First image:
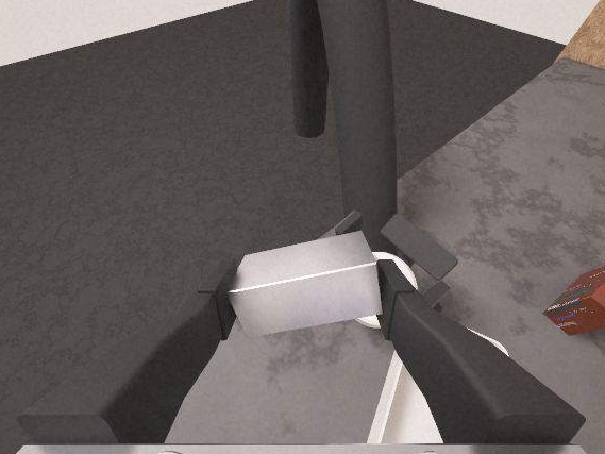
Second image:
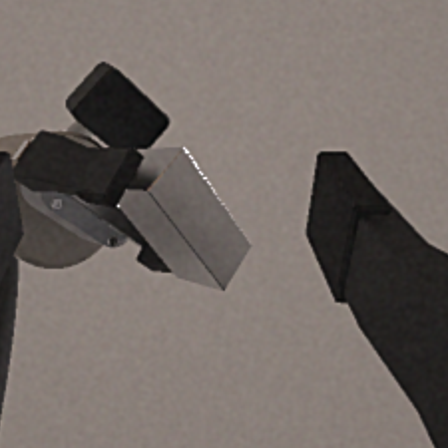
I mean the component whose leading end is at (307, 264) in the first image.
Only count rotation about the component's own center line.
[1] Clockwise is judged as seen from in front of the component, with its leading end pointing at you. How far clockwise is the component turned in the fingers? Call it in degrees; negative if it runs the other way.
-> 13

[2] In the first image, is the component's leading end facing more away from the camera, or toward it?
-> Away

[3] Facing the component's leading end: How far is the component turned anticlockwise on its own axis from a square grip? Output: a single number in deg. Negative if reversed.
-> -13

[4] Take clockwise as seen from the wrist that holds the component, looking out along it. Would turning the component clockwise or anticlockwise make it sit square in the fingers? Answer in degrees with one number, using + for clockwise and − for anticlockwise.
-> 13

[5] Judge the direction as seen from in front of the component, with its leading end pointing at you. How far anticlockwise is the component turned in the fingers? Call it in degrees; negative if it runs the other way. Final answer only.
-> -13
